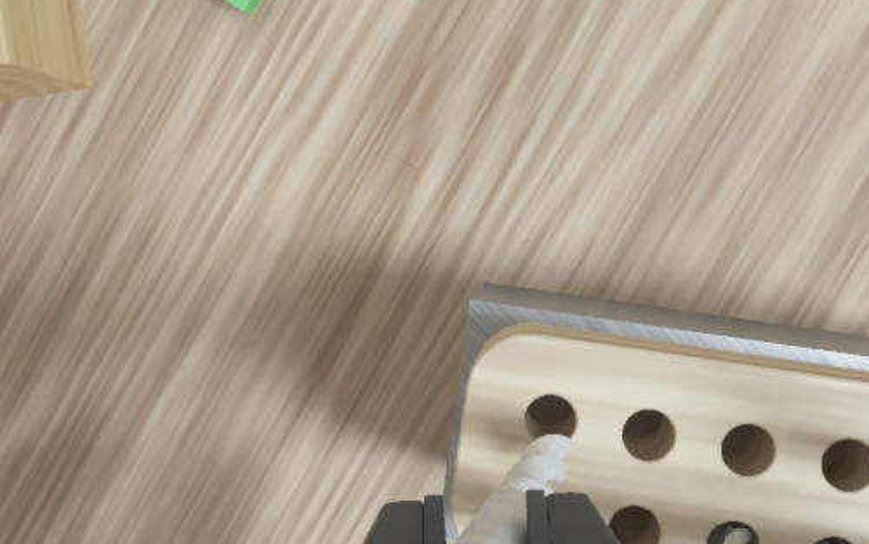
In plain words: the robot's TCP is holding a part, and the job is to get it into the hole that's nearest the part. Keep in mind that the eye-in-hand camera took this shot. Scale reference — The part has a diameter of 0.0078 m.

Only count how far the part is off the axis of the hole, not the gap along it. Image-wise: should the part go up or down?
Up

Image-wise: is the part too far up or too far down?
Too far down

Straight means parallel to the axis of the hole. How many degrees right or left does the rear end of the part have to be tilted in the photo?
6° right.

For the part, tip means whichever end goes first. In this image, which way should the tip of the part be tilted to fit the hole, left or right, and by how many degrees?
Left, 6 degrees

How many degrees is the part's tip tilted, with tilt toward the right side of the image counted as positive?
6°
